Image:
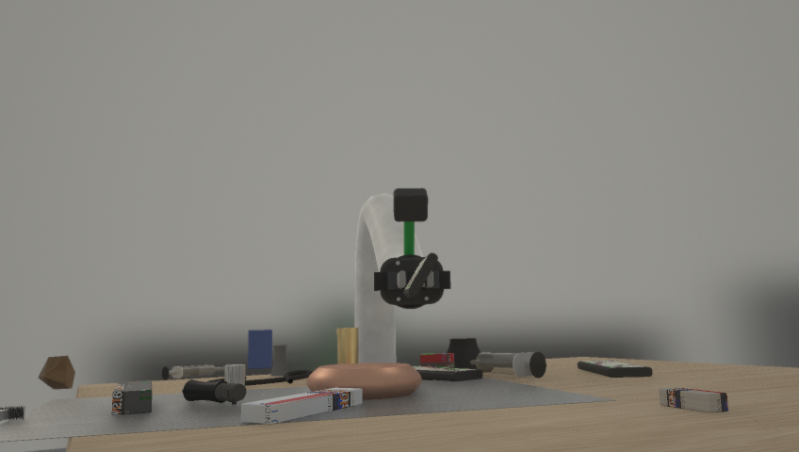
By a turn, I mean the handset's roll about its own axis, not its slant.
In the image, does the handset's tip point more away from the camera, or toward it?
Toward
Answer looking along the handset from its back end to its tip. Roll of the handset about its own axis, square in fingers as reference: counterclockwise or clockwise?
Counterclockwise
